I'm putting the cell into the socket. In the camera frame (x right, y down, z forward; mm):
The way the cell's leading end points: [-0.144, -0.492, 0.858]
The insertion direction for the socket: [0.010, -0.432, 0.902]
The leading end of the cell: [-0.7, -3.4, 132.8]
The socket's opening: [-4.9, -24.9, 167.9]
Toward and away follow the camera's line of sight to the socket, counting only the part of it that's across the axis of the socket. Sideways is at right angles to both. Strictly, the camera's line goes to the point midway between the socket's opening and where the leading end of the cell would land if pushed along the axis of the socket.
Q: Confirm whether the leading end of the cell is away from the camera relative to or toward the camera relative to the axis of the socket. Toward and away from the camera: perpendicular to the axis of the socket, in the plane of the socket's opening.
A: Away
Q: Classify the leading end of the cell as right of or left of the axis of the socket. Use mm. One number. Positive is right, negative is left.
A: 4.9
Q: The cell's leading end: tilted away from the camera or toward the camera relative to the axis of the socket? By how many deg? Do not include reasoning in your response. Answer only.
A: 3° toward
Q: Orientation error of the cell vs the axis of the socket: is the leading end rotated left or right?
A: Left
